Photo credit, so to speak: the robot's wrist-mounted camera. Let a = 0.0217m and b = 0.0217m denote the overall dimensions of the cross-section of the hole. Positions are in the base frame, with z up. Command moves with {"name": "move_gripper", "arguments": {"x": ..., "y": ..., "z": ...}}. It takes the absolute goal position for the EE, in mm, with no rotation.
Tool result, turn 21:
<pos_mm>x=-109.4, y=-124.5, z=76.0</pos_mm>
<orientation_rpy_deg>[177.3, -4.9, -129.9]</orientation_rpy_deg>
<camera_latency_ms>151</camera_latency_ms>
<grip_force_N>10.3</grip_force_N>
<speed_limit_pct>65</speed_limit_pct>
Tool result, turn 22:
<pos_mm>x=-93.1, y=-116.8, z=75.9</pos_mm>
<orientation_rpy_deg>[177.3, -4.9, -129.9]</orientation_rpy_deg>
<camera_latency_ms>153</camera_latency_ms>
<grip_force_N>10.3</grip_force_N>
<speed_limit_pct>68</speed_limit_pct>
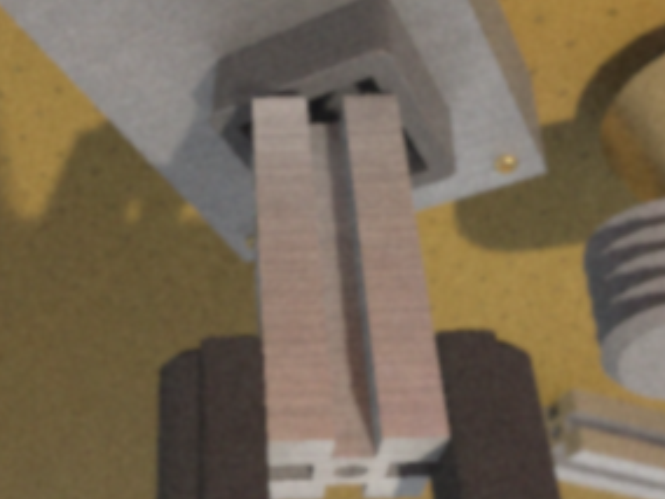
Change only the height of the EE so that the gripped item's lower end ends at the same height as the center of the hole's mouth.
{"name": "move_gripper", "arguments": {"x": -93.1, "y": -116.8, "z": 73.9}}
